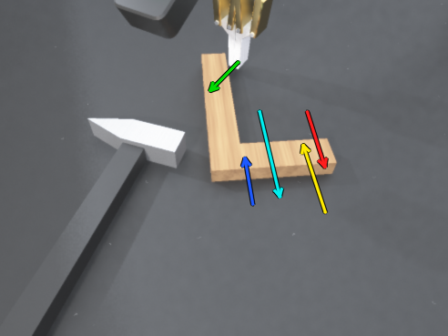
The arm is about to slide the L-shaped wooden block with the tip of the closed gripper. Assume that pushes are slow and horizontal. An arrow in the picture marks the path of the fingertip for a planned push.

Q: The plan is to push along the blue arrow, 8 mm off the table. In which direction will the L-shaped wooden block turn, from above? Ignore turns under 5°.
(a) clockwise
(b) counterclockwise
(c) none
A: c
